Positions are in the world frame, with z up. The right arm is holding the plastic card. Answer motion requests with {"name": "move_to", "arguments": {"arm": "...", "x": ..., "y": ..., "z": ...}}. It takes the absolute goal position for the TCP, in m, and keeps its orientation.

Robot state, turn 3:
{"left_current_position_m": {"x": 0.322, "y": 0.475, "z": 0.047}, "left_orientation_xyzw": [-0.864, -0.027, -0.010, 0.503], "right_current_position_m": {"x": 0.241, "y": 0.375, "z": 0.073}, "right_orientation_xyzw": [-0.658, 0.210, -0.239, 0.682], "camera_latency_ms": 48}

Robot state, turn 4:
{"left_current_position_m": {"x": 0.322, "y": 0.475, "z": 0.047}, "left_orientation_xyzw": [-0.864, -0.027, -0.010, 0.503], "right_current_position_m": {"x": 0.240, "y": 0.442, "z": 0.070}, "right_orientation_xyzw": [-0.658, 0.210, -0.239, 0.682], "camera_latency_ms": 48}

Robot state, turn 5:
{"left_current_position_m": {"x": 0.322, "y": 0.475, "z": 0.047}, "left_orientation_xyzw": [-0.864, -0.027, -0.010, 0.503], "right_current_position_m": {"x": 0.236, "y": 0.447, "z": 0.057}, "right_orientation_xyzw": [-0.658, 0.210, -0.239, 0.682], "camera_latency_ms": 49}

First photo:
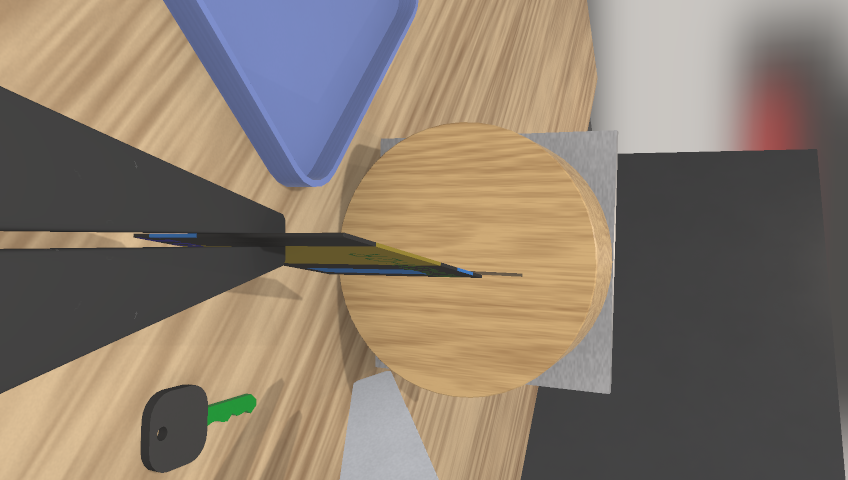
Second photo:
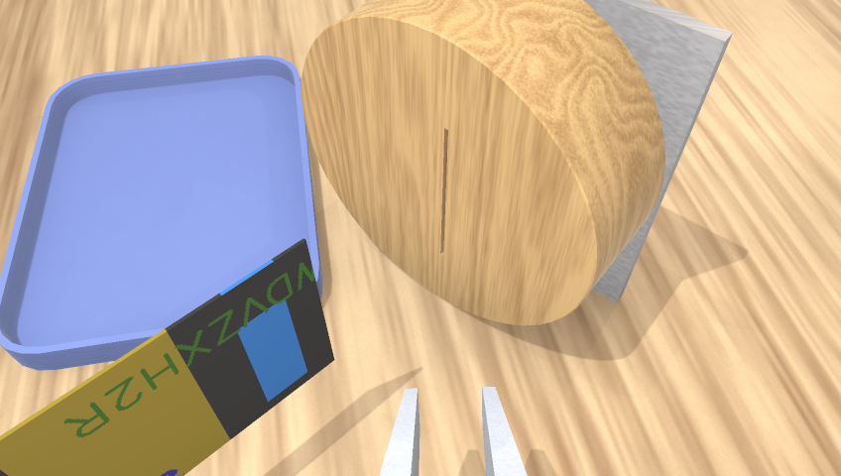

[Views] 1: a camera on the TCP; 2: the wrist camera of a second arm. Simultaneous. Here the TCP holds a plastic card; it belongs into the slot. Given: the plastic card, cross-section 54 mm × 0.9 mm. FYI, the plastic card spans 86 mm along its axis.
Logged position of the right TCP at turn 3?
{"x": 0.241, "y": 0.375, "z": 0.073}
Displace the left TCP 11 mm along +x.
{"name": "move_to", "arguments": {"arm": "left", "x": 0.333, "y": 0.475, "z": 0.047}}
